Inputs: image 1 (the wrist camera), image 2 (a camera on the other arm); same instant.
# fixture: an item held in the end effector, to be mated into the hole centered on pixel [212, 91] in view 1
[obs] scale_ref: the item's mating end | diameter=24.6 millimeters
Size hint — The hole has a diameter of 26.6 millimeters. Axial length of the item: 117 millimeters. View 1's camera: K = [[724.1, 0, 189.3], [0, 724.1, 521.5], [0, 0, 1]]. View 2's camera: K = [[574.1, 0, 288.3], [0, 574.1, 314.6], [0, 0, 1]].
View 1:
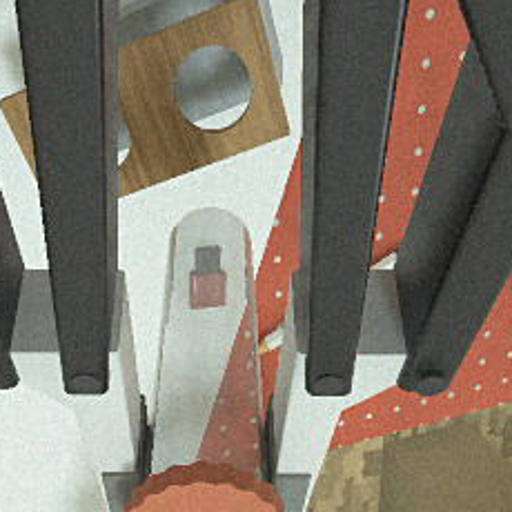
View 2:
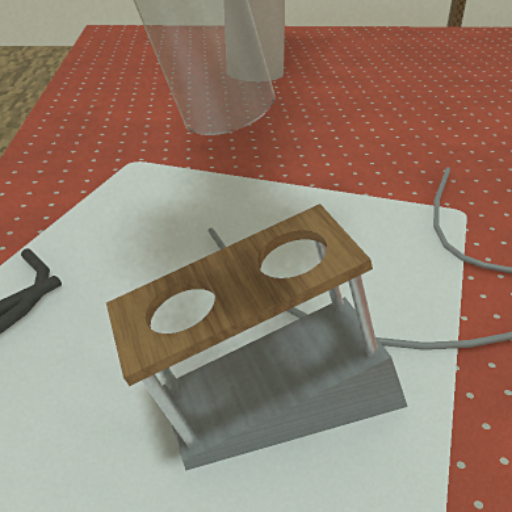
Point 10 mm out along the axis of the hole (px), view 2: [284, 231]
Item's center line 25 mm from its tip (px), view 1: [209, 290]
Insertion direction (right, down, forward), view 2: [0.26, 0.69, 0.68]
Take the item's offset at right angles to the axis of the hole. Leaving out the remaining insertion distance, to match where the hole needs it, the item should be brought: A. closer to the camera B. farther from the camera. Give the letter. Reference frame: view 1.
A
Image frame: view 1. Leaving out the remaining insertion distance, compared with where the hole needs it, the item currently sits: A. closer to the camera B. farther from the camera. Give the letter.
B
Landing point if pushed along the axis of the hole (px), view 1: [211, 162]
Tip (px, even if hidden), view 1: [209, 247]
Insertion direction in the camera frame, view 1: [0.03, -0.72, 0.69]
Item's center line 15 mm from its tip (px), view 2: [210, 54]
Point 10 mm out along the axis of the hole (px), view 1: [212, 100]
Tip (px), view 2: [230, 112]
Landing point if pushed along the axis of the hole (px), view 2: [294, 294]
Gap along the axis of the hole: 66.6 mm
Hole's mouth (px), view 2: [291, 253]
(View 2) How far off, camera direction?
22.3 mm too close to the camera.
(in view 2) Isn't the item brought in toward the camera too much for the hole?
Yes
